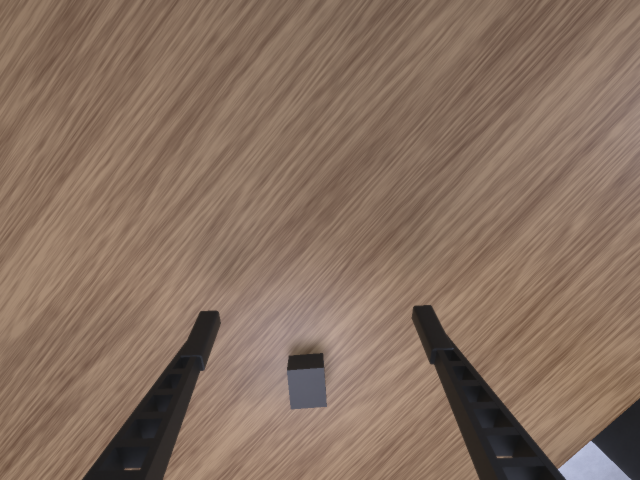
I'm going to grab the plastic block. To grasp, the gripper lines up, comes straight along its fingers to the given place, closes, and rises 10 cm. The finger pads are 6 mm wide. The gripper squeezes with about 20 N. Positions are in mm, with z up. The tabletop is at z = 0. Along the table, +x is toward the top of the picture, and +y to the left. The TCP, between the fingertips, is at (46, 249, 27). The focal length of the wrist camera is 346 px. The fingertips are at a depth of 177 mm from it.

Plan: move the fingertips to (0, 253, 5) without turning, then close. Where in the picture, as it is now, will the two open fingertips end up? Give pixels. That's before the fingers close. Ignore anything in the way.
(226, 375) and (390, 370)

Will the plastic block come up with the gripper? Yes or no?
Yes

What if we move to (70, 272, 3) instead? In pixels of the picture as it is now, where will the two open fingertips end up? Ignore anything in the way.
(188, 260) and (362, 256)

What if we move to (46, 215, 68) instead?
(280, 359) and (526, 352)

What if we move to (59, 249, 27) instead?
(218, 292) and (413, 288)
